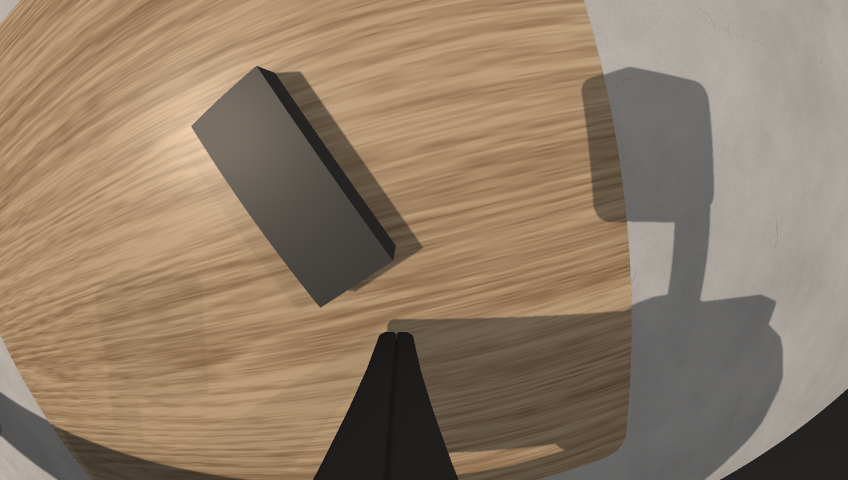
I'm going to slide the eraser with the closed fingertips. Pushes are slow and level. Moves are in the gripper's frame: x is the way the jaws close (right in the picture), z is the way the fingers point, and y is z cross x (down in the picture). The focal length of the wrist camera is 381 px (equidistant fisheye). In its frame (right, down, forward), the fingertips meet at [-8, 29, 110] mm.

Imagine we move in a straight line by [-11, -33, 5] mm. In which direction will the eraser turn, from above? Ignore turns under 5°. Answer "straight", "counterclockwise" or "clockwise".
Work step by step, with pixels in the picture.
The push goes from [396, 337] to [354, 229].
In the picture, it goes mostly up.
The center of mass is at [293, 186].
The push's line passes right of the center of mass.
Pushing up, right of the center of mass, turns it counterclockwise.
Answer: counterclockwise

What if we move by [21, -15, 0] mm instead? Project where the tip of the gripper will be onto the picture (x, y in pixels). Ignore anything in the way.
[471, 294]
